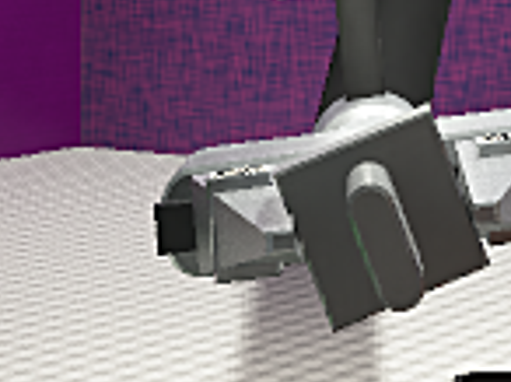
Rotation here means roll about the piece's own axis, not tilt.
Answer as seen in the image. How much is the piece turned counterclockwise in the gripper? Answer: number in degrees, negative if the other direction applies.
15
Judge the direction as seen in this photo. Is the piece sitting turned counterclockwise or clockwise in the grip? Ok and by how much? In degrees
Counterclockwise, 15°
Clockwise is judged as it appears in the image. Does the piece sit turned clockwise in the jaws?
No
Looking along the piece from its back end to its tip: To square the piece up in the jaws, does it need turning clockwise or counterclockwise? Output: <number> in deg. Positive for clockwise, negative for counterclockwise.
-15
